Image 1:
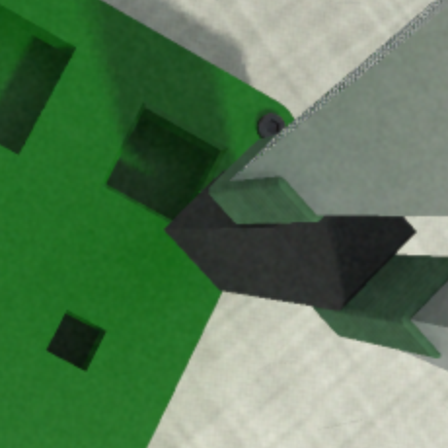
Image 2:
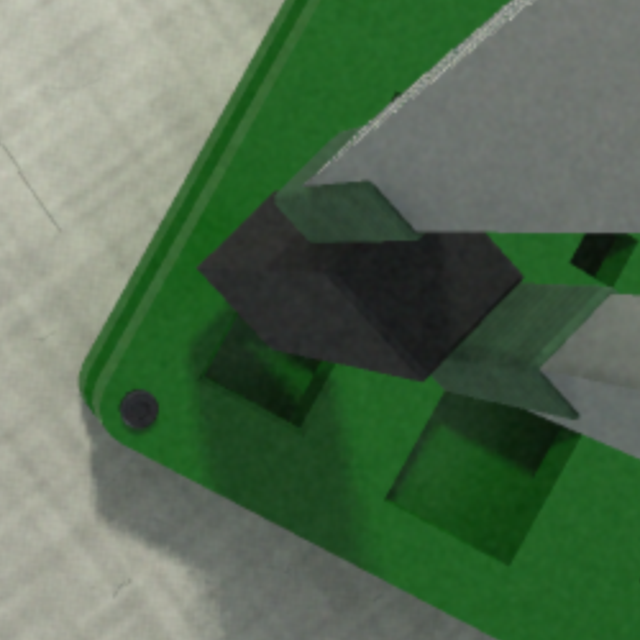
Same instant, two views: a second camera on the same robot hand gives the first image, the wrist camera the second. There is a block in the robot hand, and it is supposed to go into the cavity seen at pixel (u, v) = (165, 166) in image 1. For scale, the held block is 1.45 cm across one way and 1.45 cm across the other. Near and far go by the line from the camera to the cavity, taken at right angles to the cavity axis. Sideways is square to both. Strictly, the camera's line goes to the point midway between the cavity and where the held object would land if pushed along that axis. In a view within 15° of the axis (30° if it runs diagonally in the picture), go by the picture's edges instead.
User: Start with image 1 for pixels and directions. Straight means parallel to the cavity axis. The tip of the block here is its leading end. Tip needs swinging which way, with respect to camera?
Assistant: Toward the camera.

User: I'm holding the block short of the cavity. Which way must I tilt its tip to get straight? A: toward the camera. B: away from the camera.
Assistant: A

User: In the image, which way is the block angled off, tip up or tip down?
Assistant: Tip up

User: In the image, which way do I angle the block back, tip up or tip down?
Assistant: Tip down

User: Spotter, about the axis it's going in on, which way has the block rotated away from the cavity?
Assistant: Clockwise

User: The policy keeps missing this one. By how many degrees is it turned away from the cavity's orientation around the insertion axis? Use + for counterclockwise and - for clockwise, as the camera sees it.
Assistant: -18°

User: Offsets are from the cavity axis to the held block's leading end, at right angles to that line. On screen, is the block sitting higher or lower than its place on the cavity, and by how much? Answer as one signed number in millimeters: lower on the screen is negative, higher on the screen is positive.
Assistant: -14.6 mm

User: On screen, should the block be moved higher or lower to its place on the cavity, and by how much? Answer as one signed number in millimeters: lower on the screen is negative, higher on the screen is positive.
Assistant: +14.6 mm

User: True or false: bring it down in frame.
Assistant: False
